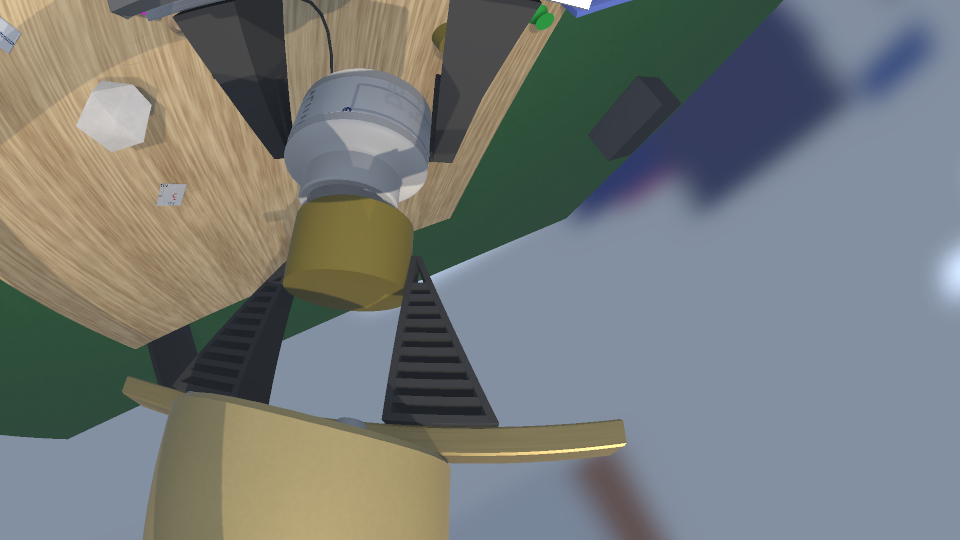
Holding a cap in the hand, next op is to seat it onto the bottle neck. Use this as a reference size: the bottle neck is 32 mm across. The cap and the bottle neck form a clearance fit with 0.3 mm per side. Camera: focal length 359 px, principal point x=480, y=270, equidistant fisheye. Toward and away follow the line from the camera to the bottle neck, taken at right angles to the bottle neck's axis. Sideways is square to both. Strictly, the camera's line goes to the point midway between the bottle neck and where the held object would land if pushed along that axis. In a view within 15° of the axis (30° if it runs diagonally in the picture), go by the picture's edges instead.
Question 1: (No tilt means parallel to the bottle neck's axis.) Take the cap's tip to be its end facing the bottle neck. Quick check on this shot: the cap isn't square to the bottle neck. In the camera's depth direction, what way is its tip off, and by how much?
Away from the camera, 2°

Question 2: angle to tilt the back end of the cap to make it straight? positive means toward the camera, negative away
-2°

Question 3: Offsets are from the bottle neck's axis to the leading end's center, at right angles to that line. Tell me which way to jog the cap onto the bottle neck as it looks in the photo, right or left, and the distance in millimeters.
Left, 3.2 millimeters

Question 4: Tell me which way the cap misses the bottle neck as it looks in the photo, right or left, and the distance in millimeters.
Right, 3.2 millimeters

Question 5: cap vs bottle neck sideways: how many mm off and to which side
3.2 mm, right
